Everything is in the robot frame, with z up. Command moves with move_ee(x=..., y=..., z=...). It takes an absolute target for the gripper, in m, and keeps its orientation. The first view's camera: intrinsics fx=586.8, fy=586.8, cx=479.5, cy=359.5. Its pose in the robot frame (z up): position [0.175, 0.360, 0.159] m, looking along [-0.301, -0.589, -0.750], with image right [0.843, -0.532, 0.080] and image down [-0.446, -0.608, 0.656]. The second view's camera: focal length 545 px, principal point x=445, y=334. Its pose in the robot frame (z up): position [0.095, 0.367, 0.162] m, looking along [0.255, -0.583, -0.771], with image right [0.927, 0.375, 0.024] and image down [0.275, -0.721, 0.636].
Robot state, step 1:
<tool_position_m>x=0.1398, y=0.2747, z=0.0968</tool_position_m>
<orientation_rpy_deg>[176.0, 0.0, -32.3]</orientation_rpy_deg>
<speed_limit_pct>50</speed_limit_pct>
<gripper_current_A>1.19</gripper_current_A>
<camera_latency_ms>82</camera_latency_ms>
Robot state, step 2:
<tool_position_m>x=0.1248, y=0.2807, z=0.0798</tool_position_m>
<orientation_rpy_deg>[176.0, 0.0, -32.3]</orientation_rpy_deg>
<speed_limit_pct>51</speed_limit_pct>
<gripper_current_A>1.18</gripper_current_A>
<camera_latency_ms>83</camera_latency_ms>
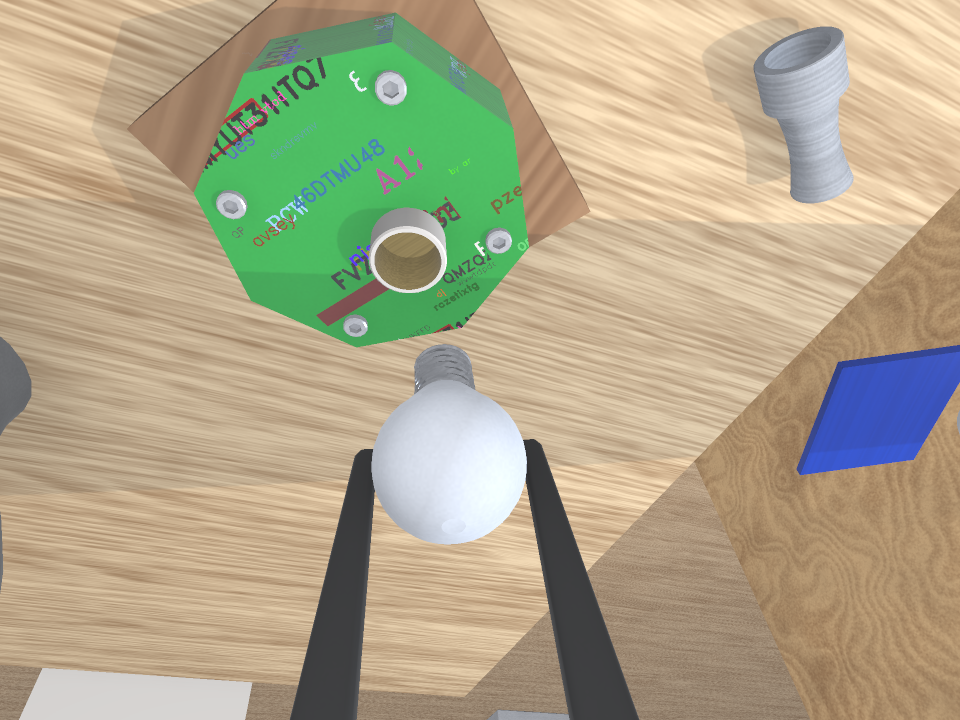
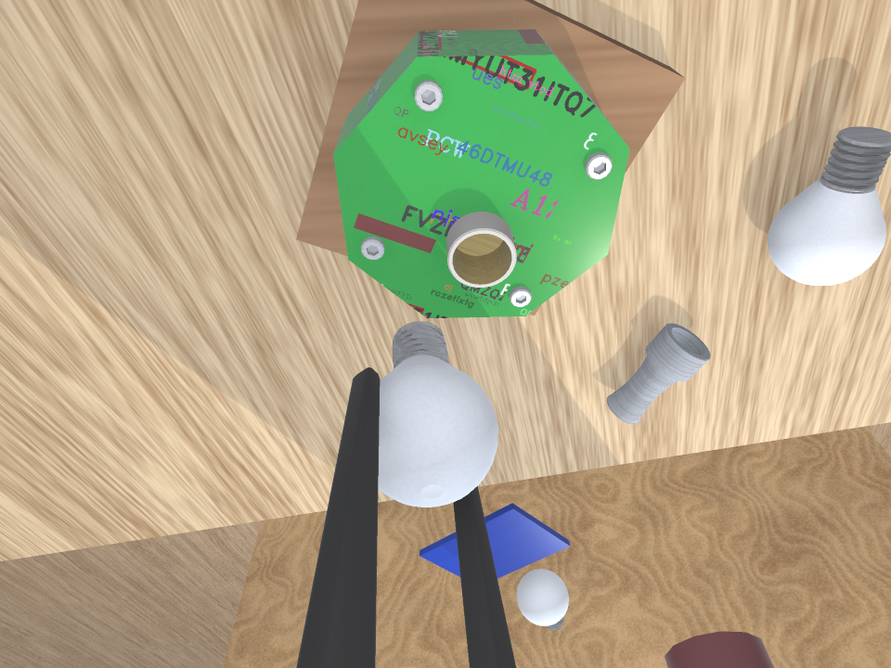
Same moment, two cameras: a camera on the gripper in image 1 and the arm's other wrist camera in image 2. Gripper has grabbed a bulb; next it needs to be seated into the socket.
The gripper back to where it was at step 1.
move_ee(x=0.1398, y=0.2747, z=0.0968)
